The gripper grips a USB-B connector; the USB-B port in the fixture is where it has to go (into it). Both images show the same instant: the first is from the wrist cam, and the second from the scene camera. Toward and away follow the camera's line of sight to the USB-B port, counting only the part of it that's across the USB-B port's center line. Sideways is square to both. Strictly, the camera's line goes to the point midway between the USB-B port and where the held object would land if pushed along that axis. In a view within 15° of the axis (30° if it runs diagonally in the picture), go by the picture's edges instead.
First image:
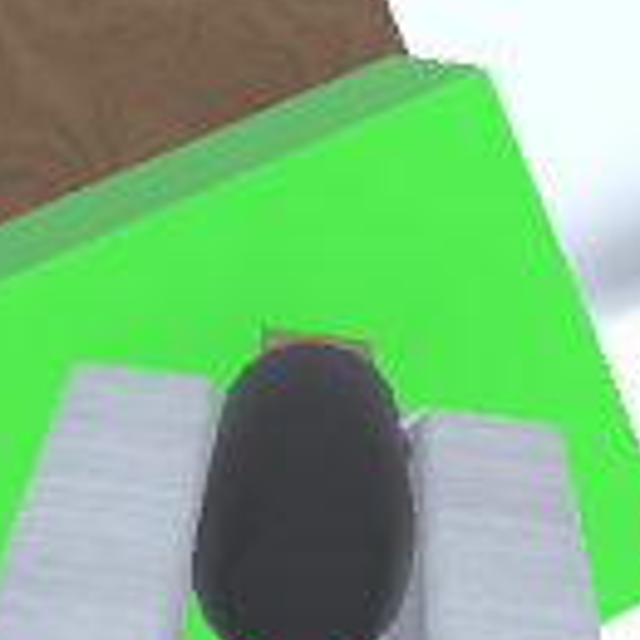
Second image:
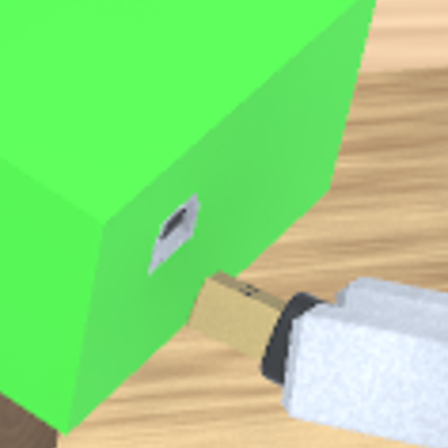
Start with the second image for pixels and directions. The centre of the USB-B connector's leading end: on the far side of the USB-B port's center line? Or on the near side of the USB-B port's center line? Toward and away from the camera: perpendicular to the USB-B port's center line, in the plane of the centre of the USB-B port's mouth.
Far side
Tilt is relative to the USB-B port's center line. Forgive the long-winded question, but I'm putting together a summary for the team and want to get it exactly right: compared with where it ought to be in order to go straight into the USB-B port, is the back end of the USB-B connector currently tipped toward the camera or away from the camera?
Away
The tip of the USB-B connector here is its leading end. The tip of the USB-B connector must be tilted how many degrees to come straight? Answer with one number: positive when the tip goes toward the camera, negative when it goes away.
-5°
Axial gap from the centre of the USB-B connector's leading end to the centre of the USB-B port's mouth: 5.1 mm
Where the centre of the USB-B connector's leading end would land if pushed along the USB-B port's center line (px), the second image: (174, 278)
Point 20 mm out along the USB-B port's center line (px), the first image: (446, 588)
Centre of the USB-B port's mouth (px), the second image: (175, 230)
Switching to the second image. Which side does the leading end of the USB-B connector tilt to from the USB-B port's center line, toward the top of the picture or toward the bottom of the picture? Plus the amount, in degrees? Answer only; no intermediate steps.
8° down
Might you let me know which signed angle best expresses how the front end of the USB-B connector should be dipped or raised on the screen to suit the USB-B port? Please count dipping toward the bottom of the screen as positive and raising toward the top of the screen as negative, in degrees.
-8°
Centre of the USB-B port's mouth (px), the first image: (389, 493)
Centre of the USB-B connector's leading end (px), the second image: (203, 297)
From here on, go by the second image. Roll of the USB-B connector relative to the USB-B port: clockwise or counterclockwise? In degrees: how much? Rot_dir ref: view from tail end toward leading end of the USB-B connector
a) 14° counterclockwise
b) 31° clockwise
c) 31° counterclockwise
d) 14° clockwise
b
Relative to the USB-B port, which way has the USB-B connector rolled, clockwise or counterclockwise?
Clockwise
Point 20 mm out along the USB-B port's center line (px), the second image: (294, 306)
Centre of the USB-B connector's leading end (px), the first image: (309, 381)
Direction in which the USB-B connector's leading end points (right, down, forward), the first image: [-0.07, -0.04, 1.00]
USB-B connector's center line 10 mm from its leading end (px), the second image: (267, 326)
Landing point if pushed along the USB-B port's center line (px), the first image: (300, 366)
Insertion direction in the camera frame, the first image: [-0.21, 0.03, 0.98]
